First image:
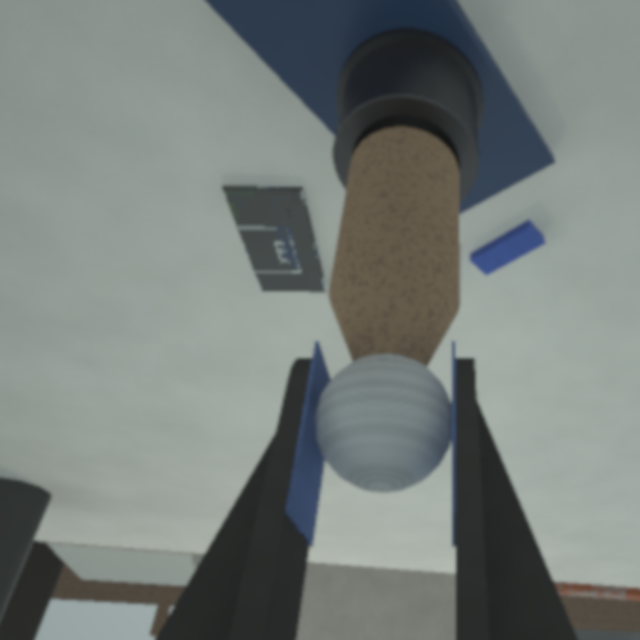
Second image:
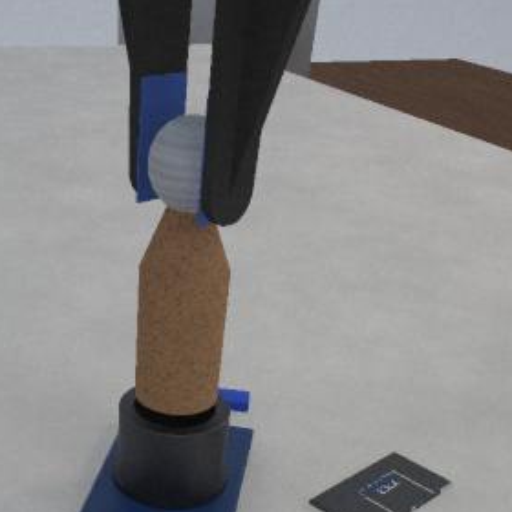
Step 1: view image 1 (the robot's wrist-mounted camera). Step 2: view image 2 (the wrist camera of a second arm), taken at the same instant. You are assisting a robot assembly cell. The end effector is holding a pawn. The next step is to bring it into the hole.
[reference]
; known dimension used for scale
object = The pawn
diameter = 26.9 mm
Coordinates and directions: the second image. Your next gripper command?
It's lined up and straight, so guide it straight in.
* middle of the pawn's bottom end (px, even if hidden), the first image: (404, 175)
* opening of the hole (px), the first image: (406, 165)
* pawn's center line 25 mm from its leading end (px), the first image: (399, 246)
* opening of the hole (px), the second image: (174, 406)
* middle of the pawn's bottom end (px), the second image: (176, 394)
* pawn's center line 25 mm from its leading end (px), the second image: (181, 321)
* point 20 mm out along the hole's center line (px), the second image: (179, 349)
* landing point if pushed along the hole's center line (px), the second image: (175, 406)
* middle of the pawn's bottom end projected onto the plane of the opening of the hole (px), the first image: (405, 165)
